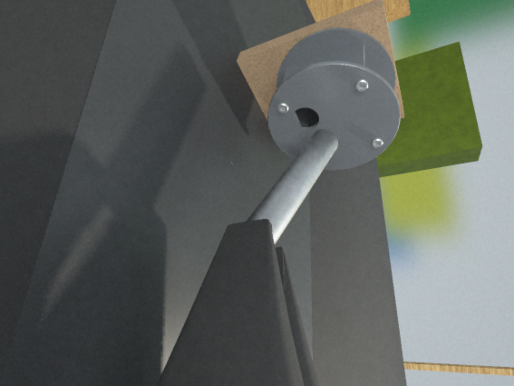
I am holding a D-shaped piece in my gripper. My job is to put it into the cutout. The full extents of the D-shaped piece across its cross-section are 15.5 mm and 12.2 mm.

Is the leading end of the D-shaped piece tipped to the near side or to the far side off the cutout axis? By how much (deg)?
far side, 8°
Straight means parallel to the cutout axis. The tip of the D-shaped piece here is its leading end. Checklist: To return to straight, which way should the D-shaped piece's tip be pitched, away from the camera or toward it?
The tip should be pitched 8° toward the camera.
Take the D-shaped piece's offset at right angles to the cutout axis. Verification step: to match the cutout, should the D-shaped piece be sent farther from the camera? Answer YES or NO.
NO
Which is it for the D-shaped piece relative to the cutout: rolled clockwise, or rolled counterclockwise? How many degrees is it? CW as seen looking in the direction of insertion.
clockwise, 10°
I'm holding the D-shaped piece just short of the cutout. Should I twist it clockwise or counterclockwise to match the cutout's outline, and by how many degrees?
Counterclockwise, 10 degrees.
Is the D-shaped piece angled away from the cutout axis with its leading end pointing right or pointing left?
right
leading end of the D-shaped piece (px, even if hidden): (325, 140)
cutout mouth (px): (305, 119)
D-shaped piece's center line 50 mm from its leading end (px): (288, 193)
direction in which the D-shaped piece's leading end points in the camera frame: [0.47, -0.59, 0.65]
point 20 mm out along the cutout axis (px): (301, 141)
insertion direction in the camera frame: [0.18, -0.76, 0.63]
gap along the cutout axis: 13.5 mm
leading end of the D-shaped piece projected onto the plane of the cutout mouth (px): (326, 125)
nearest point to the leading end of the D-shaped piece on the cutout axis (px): (303, 134)
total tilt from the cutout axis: 19°
